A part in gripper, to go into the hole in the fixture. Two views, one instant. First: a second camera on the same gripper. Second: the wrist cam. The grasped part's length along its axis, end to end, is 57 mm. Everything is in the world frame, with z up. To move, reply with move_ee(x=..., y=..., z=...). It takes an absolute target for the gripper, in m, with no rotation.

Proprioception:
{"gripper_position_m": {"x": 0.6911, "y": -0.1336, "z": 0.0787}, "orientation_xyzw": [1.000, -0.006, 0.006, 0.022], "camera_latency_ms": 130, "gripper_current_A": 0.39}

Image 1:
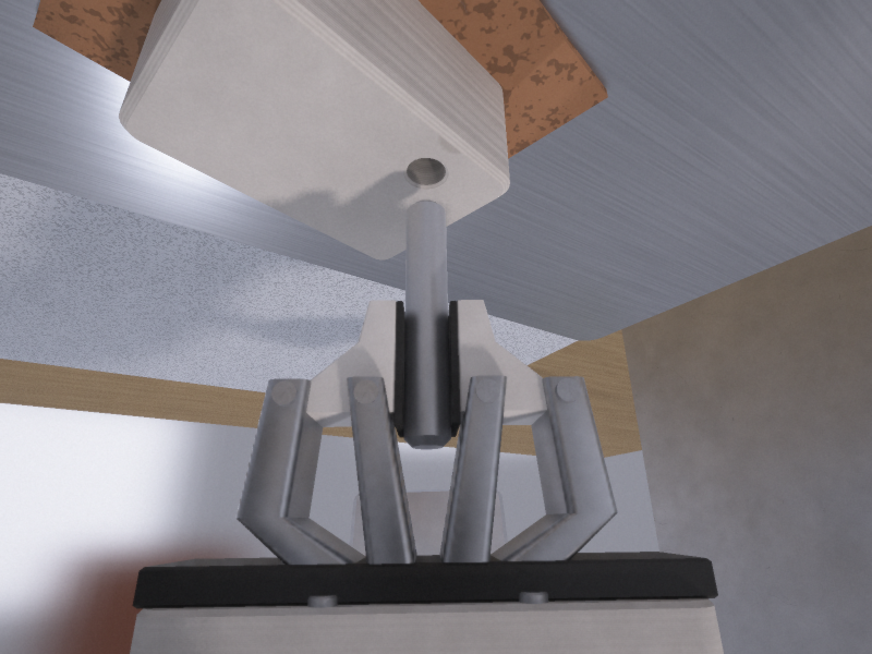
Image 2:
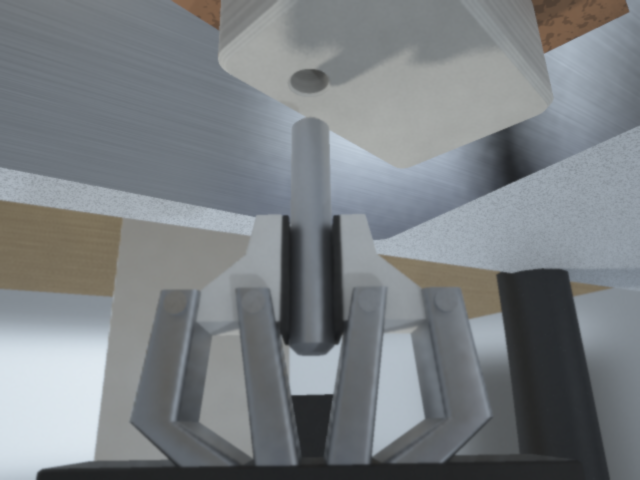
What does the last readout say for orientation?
[1.000, -0.006, 0.006, 0.022]
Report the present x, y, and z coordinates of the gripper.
{"x": 0.6911, "y": -0.1336, "z": 0.0787}
